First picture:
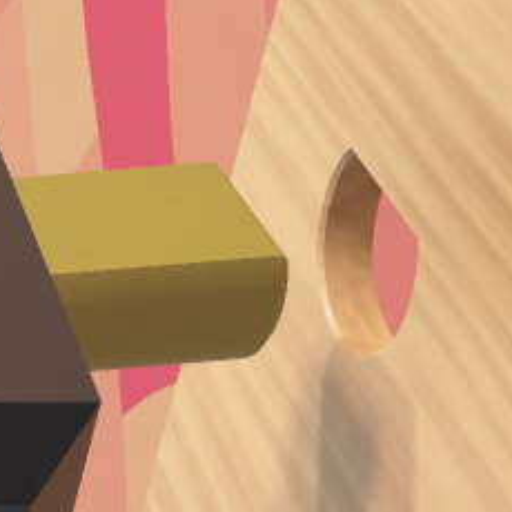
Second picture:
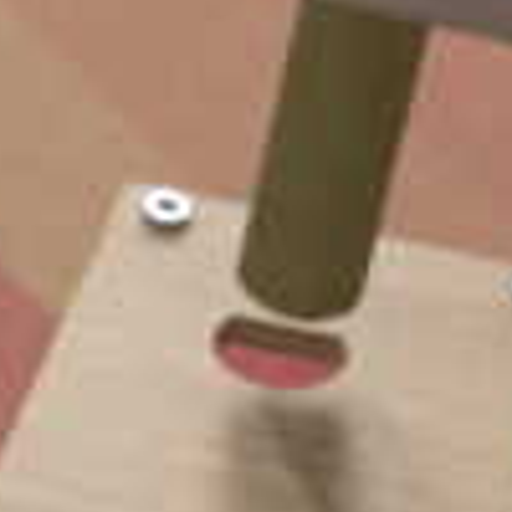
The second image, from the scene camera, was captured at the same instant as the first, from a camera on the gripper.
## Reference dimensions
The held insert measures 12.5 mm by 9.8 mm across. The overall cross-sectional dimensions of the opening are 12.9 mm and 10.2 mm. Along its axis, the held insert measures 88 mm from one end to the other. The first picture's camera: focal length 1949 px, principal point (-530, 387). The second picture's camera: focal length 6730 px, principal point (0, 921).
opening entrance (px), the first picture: (364, 248)
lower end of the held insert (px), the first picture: (244, 255)
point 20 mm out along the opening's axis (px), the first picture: (38, 248)
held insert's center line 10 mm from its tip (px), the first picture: (83, 268)
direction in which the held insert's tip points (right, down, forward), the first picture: [1.00, -0.08, 0.05]
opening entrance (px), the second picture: (280, 348)
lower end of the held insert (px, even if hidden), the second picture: (298, 284)
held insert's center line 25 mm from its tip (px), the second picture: (349, 77)
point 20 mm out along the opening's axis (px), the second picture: (303, 176)
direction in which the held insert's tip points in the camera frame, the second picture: [-0.16, 0.71, 0.68]
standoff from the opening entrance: 7.7 mm
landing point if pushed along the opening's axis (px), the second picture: (289, 349)
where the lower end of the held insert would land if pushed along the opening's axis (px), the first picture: (370, 255)
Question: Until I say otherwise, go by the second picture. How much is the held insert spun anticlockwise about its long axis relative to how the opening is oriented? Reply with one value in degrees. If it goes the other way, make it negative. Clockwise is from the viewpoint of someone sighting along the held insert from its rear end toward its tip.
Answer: -2
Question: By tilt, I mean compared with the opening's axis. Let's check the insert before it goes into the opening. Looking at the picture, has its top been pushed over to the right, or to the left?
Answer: Right
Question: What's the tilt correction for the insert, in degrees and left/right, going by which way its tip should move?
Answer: 5° right
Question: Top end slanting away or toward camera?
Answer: toward
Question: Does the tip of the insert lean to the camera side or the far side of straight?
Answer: It leans to the far side, by 3°.
